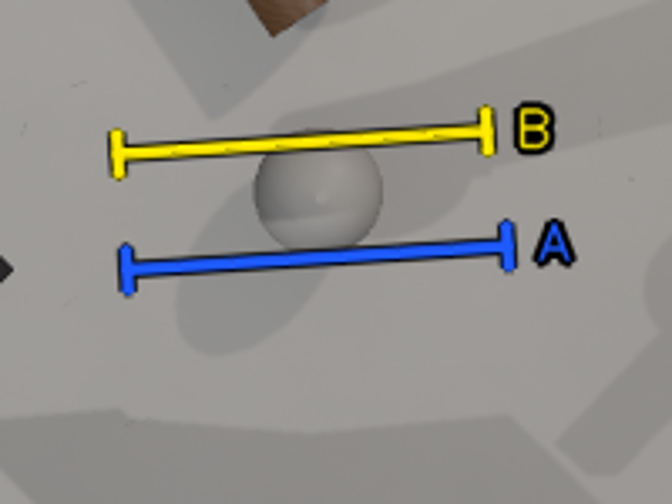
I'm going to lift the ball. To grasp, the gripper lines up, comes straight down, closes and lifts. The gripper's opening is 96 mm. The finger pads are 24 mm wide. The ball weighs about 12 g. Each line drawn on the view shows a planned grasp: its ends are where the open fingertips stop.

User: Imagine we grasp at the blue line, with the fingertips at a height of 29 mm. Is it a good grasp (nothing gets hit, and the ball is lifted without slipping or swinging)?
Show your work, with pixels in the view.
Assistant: Open fingertips: (127, 269) and (507, 246)
Way in: clear.
The fingers overlap it by 4 mm from their tips.
They meet a corner or a slope.
That's too steep for friction to hold.
Answer: No.
